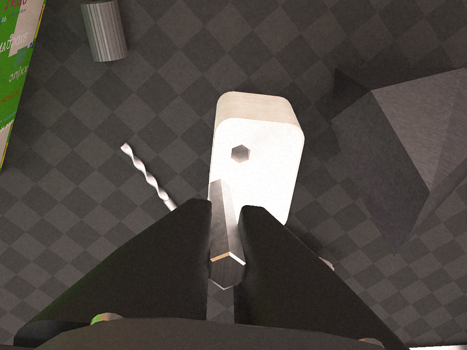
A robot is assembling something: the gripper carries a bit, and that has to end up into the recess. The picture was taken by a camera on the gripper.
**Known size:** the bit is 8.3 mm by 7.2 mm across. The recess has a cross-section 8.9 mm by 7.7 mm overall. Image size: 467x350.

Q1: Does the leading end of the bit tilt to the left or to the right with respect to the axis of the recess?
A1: Left

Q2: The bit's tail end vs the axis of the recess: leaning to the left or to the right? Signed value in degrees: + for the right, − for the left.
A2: 2

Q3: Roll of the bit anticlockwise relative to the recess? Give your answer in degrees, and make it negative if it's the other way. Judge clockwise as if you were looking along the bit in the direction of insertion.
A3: -2

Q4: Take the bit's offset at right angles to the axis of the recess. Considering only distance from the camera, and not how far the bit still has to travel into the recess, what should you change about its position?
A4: Move it closer to the camera

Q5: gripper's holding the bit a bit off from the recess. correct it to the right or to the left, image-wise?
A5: to the right

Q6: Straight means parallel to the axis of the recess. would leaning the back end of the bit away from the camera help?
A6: yes

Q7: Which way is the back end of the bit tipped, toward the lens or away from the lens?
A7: Toward the lens
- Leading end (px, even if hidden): x=218, y=188
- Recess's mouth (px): x=240, y=154
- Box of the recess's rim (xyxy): [230, 144, 250, 163]
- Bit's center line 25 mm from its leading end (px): x=220, y=206
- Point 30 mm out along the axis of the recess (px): x=243, y=190
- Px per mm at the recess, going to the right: 2.4
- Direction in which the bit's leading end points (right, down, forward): [-0.05, -0.19, 0.98]
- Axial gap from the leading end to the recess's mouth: 20.3 mm
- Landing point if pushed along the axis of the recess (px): x=219, y=164
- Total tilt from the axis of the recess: 17°
